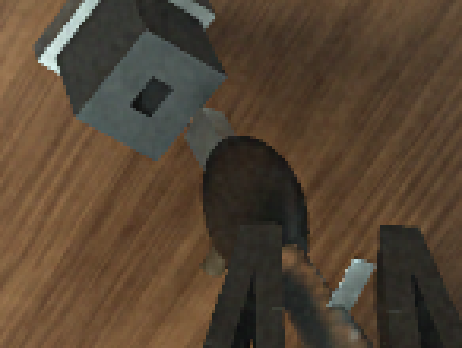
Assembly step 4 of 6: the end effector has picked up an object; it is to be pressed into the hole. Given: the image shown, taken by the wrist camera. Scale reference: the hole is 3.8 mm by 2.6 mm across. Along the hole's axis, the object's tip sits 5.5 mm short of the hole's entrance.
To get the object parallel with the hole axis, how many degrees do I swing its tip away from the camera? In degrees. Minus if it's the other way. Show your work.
If it were straight, the object would be seen about 35° from end-on
It's seen about 35° from end-on
Its rear end leans 35 - 35 = 0°
Answer: 0
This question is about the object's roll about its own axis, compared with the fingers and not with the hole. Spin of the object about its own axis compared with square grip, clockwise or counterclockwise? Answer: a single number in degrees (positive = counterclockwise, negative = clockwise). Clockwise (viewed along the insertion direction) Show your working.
Across its tip, its midline runs from (194,139) to (210,107)
Square in the fingers, that would run from (202,139) to (202,107)
So it's rolled about 26° clockwise
Answer: -26
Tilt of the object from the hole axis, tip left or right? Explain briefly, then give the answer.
Tip at (202,123)
30 mm back along its center line: (311,305)
If it were straight, that would be at (290,321)
The difference has a component of 25.6 px right
At about 12.48 px/mm, that's 25.6 / 12.48 = 2.1 mm
Its rear end leans asin(2.1 / 30) = 4° that way, so its tip points left
Answer: left
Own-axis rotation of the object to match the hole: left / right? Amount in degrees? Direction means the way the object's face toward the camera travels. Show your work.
Across its tip, its midline runs from (194,139) to (210,107)
Matched to the hole, that would run from (191,137) to (213,109)
So it's rolled about 12° left
Answer: right, 12°
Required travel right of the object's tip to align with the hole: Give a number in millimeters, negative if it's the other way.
-3.5
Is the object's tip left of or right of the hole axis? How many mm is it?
right, 3.5 mm
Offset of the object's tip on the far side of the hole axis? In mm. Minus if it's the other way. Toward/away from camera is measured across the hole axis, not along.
1.3
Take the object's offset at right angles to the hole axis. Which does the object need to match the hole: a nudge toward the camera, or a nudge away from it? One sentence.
It needs a nudge toward the camera.
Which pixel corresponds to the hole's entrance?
(151,97)
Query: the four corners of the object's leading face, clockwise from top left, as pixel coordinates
(199,104), (221,111), (205,142), (183,136)
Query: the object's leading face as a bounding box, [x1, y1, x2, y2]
[183, 104, 221, 142]
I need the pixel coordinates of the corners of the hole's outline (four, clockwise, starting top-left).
(152,76), (173,88), (150,117), (129,105)
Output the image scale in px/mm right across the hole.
10.5
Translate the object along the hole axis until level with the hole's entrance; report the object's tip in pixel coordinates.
(189,93)
